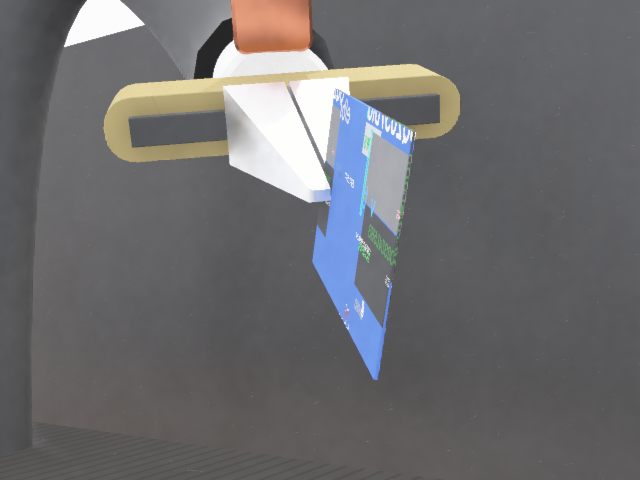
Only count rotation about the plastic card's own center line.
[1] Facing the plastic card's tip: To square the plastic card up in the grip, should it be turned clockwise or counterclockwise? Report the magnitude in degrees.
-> counterclockwise, 11°

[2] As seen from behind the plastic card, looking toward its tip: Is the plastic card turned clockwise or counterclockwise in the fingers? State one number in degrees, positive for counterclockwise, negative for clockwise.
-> 11
